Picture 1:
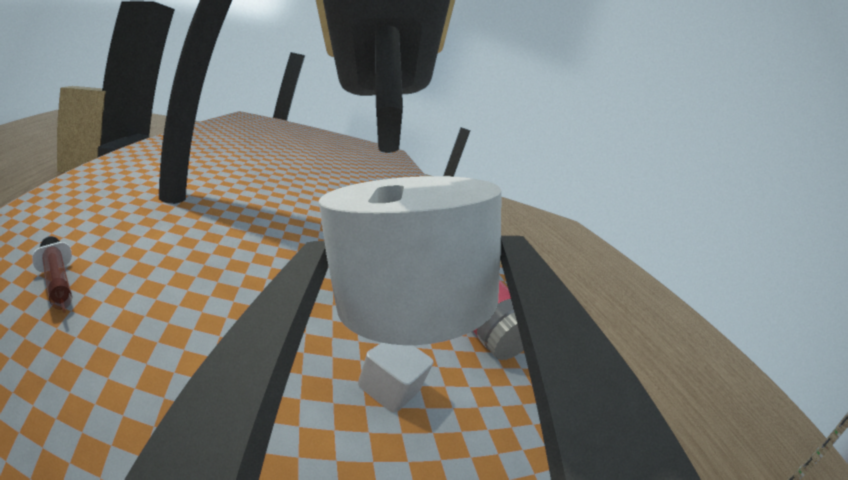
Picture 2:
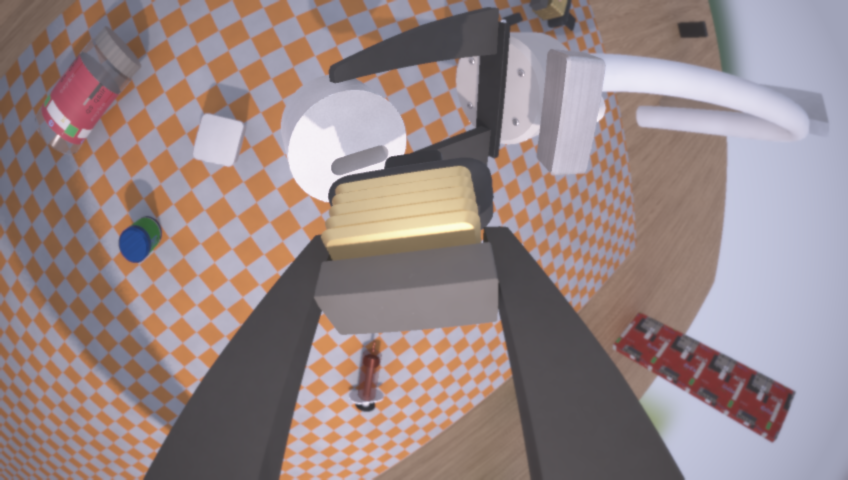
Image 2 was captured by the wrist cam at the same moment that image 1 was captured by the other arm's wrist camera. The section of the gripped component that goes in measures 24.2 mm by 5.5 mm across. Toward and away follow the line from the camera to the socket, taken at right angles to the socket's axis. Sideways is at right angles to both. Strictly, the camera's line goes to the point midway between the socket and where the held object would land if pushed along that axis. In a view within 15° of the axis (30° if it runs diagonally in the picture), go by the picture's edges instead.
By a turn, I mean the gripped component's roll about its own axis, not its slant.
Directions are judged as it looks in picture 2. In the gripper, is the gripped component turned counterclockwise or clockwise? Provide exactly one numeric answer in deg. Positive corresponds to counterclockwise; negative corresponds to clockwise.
6.6
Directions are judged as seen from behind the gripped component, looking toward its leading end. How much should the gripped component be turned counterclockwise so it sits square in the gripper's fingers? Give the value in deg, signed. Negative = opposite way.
-6.6
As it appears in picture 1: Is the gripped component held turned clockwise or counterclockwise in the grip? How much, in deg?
6.6 degrees clockwise
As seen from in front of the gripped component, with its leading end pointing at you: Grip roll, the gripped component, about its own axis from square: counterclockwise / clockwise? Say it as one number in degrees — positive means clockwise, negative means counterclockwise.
6.6
